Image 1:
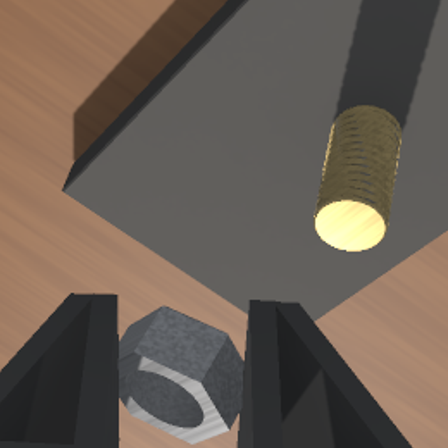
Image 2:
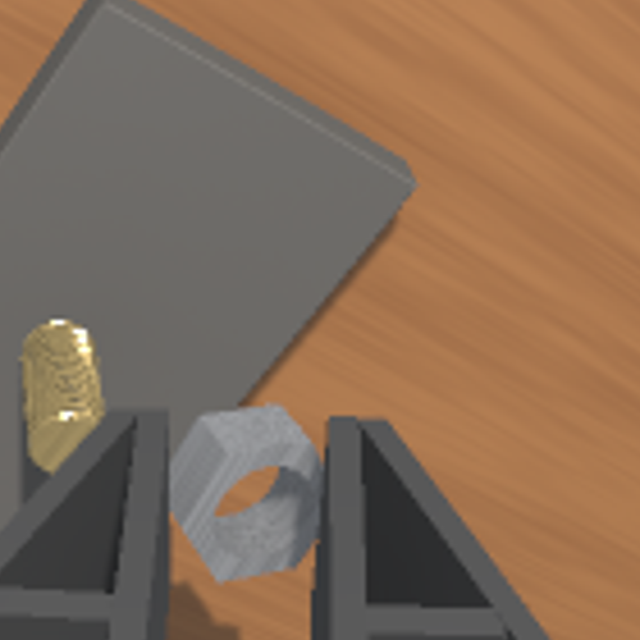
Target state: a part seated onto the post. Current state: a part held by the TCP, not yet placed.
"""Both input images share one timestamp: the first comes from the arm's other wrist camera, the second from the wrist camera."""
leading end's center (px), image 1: [192, 350]
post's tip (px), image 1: [349, 226]
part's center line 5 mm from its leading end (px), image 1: [164, 398]
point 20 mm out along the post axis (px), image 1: [314, 420]
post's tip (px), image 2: [68, 446]
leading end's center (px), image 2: [232, 471]
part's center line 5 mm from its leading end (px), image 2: [263, 512]
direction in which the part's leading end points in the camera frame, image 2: [-0.28, -0.45, 0.84]
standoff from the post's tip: 11.0 mm
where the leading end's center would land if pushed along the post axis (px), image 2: [209, 372]
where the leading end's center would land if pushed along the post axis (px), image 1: [219, 255]
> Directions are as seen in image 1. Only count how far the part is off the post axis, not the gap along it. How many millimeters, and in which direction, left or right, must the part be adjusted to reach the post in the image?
9.8 mm, right
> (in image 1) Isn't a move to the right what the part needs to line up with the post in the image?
Yes
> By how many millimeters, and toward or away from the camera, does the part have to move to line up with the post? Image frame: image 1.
6.5 mm toward the camera.
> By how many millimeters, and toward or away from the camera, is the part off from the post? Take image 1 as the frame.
6.5 mm away from the camera.
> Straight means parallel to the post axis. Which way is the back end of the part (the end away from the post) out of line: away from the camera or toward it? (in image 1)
Away from the camera
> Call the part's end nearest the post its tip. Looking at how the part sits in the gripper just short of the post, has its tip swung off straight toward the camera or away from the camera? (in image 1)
Its tip has swung 8° toward the camera.
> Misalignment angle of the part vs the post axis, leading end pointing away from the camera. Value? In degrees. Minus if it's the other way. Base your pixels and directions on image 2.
5
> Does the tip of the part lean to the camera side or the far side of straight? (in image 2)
It leans to the far side, by 5°.
